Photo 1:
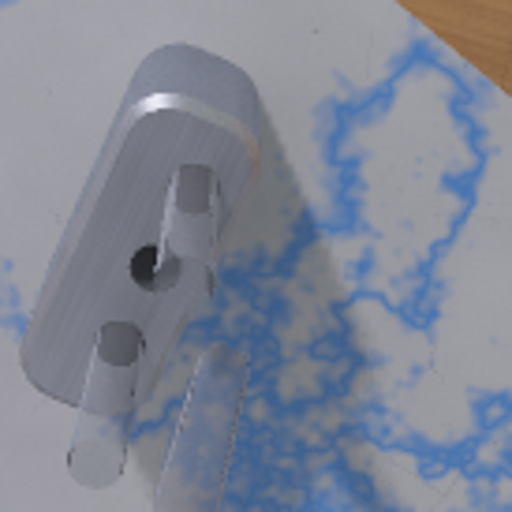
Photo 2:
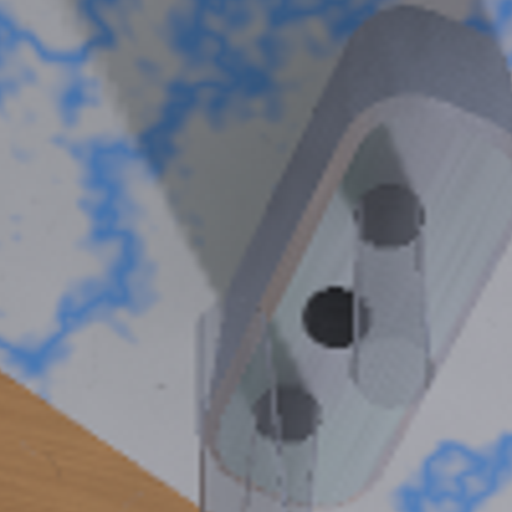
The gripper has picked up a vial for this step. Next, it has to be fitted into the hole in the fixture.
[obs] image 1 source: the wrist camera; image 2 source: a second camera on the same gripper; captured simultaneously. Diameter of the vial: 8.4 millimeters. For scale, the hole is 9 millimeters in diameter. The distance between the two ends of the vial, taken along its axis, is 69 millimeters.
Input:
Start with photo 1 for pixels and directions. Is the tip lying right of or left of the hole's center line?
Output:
Right

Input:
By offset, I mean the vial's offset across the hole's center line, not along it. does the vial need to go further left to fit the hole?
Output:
yes

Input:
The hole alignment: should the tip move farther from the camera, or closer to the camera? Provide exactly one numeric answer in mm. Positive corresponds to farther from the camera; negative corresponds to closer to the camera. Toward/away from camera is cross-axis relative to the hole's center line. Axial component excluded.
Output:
-7.9

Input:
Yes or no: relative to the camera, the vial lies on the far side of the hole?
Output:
Yes

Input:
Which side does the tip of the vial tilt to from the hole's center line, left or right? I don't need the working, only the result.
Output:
Right

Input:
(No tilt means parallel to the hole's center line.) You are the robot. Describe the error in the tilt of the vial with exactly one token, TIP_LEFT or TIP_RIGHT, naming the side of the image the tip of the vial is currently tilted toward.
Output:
TIP_RIGHT
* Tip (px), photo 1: (223, 367)
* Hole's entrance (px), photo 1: (155, 268)
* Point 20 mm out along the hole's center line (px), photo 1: (147, 320)
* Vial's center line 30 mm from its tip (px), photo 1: (195, 471)
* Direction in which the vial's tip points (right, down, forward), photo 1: [0.14, -0.33, 0.93]
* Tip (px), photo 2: (232, 325)
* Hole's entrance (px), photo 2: (336, 318)
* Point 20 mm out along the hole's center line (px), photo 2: (333, 401)
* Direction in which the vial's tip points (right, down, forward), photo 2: [-0.08, -0.35, 0.93]
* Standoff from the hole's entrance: 18.4 mm
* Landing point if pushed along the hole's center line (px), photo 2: (244, 254)
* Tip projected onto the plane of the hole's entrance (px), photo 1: (224, 316)

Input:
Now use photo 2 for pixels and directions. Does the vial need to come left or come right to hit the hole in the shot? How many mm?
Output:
Right, 12.6 mm

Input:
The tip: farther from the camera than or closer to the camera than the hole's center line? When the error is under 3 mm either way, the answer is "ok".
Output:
Closer

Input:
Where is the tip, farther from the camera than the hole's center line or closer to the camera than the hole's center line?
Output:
Closer
